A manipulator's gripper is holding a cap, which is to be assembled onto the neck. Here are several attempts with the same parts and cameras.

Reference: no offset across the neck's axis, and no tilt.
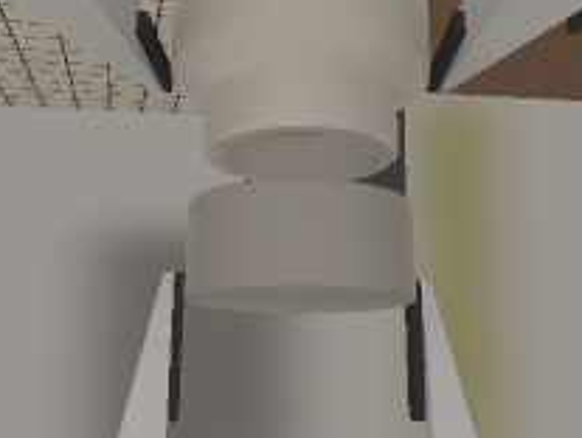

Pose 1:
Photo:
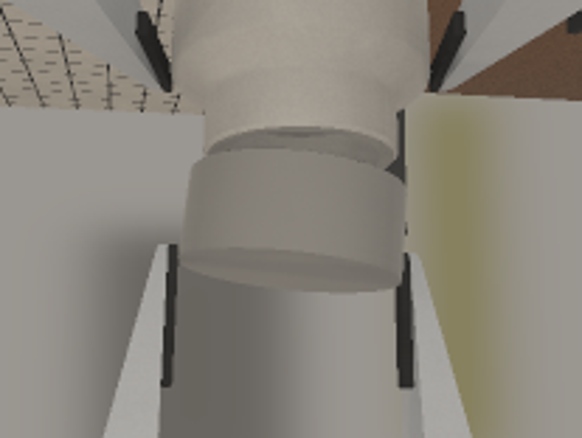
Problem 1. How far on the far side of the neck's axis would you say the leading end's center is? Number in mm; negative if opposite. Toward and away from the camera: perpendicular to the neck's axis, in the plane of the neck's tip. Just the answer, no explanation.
3.4
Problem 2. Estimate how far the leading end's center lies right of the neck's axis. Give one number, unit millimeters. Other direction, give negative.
-0.5
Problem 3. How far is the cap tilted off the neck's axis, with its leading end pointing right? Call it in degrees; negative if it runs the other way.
5
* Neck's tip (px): (300, 159)
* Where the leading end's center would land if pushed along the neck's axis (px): (298, 163)
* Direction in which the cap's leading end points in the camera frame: [0.10, -0.96, 0.28]
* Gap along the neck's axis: 5.2 mm

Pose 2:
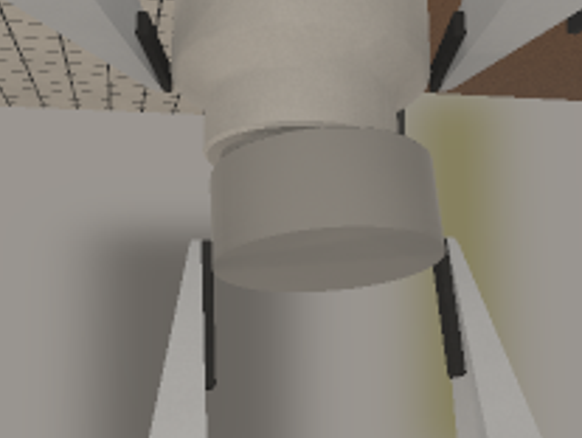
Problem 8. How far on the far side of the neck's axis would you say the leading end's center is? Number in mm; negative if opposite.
-1.1
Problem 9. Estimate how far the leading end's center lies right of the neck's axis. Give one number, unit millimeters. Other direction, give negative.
4.7
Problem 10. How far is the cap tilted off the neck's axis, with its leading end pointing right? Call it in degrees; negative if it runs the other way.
-4
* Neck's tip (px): (300, 159)
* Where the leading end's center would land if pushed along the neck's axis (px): (321, 157)
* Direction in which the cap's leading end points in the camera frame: [-0.07, -0.93, 0.36]
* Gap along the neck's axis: 4.3 mm

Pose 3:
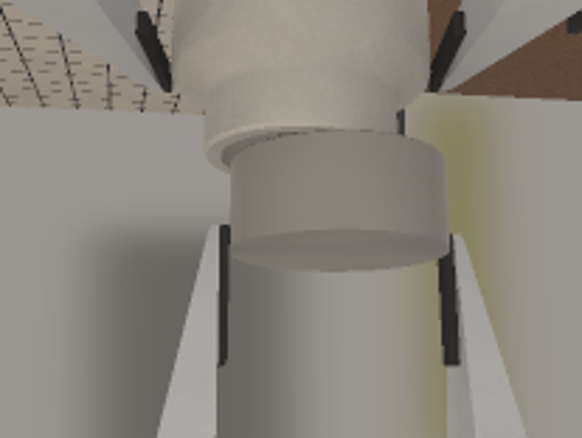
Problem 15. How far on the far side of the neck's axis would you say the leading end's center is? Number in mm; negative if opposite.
5.1
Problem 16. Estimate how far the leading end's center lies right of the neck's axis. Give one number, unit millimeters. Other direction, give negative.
8.5
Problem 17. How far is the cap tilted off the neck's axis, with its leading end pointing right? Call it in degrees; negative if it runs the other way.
0
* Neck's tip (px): (300, 159)
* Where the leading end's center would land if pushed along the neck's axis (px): (337, 165)
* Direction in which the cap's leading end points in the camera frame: [0.00, -0.96, 0.27]
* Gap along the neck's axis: 0.3 mm

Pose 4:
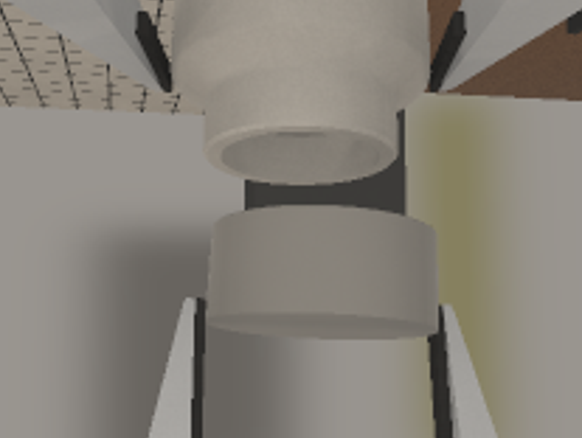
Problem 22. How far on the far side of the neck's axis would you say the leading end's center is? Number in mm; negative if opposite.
1.1
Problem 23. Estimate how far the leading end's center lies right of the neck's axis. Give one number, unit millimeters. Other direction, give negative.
5.3
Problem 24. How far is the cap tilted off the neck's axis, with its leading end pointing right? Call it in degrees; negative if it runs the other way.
2
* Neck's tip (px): (300, 159)
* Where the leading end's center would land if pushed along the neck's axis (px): (323, 160)
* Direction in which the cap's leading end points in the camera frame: [0.04, -0.96, 0.28]
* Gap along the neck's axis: 17.4 mm

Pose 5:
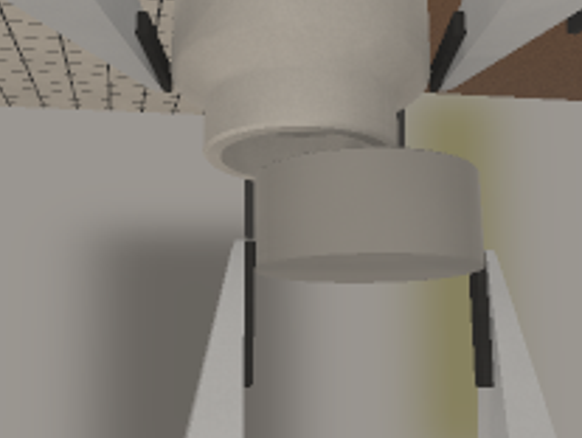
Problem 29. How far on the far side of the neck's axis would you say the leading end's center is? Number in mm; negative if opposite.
-0.3
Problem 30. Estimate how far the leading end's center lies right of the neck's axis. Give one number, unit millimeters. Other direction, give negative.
14.6
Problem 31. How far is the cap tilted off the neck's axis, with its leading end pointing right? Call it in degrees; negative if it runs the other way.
0
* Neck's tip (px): (300, 159)
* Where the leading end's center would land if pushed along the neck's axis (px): (365, 158)
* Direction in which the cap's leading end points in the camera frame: [0.00, -0.97, 0.23]
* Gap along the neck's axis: 5.0 mm
